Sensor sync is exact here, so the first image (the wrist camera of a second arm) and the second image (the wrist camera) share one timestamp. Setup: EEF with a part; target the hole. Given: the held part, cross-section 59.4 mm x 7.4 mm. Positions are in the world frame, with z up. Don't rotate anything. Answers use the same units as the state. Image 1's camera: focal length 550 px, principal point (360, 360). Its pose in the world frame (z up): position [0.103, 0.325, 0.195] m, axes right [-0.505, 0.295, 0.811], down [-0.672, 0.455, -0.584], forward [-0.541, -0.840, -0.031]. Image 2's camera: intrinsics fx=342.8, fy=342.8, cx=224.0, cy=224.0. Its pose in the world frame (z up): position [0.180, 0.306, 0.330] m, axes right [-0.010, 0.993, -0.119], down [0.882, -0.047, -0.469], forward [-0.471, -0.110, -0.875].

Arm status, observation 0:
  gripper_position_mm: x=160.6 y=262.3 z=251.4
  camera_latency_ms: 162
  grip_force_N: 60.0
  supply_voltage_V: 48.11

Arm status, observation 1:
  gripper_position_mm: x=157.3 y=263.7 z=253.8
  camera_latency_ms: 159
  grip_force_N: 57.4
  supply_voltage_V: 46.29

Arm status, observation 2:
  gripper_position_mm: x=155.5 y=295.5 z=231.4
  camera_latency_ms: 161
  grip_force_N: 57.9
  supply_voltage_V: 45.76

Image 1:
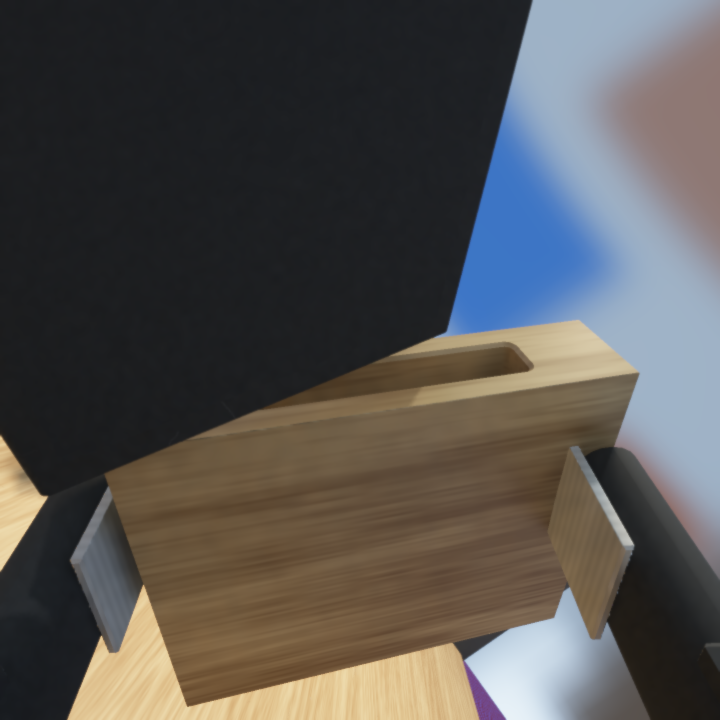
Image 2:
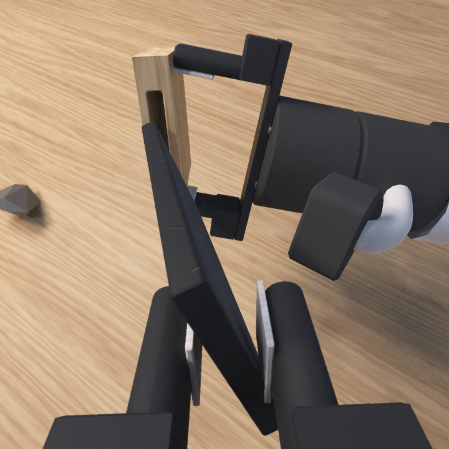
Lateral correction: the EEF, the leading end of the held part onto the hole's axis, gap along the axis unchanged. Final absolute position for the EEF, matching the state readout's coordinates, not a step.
x=149.5 y=291.2 z=242.3

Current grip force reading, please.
57.9 N

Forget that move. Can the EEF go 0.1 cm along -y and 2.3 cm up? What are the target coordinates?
x=155.5 y=294.5 z=254.4

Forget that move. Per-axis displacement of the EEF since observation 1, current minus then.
x=-1.8 y=31.8 z=-22.4
